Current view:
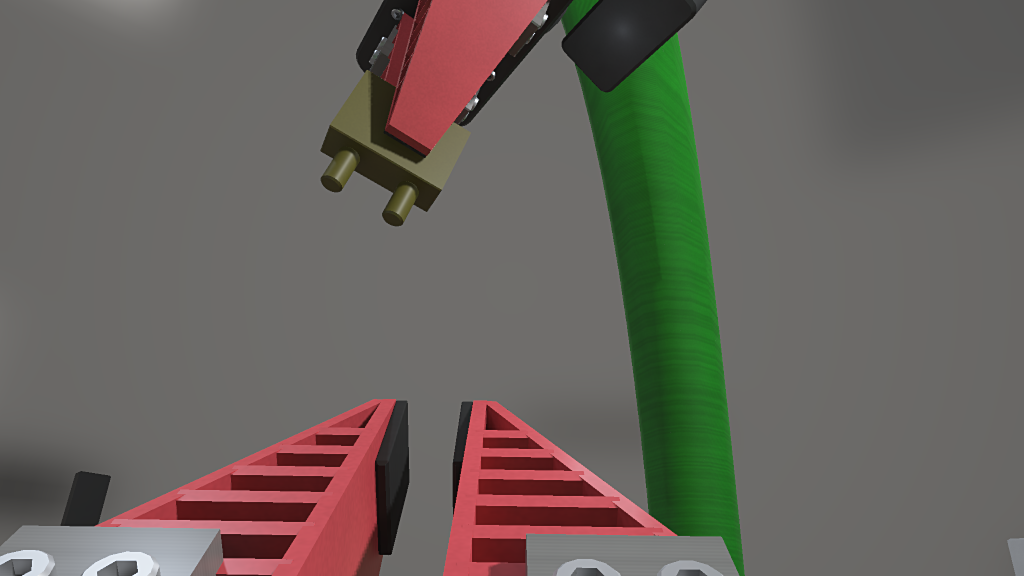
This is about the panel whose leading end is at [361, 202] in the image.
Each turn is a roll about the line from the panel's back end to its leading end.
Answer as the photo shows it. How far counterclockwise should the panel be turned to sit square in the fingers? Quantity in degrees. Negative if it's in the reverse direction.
-5.3
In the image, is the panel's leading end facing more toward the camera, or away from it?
Toward
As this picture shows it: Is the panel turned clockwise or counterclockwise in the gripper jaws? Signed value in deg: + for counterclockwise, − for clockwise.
5.3
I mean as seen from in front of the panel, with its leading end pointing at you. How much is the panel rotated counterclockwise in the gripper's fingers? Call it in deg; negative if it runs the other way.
5.3
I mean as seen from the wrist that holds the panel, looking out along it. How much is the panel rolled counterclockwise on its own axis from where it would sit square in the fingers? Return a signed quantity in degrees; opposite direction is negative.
-5.3
